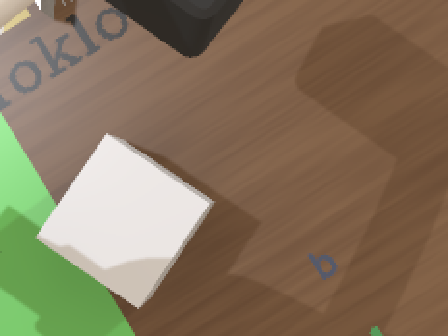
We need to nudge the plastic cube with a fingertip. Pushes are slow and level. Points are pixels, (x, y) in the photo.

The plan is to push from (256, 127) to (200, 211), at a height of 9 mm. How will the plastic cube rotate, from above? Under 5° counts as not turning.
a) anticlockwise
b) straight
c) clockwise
c
